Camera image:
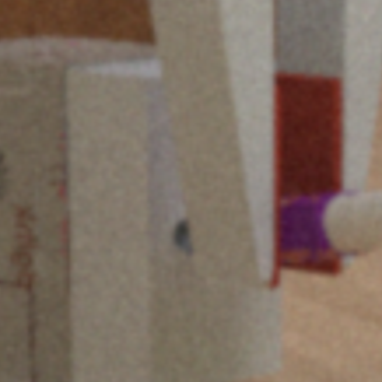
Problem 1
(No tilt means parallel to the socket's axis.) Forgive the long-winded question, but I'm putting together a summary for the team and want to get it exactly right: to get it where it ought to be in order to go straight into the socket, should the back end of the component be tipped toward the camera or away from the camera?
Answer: Away
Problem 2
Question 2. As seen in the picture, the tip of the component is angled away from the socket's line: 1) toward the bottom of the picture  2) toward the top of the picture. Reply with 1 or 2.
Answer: 1
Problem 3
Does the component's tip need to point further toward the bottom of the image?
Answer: No
